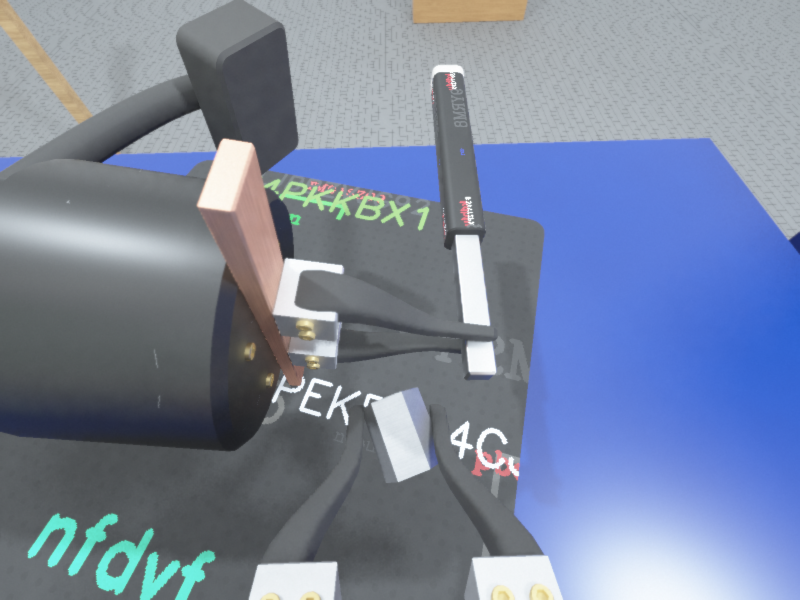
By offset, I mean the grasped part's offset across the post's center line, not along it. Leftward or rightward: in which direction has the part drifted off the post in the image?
Leftward
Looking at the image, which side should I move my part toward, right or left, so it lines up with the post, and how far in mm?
Right, 31.6 mm
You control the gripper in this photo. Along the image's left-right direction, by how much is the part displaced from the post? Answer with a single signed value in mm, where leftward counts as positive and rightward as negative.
+31.6 mm
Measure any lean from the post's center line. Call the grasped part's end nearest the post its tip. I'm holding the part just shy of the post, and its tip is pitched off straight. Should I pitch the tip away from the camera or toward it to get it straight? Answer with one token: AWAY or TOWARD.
AWAY
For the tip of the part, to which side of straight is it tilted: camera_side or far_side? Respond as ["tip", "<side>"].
["tip", "camera_side"]
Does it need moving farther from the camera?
No.
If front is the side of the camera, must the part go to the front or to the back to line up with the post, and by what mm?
To the front, 4.5 mm.
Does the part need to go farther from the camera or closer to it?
Closer to the camera, by 4.5 mm.
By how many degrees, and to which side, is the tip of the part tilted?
19° to the left
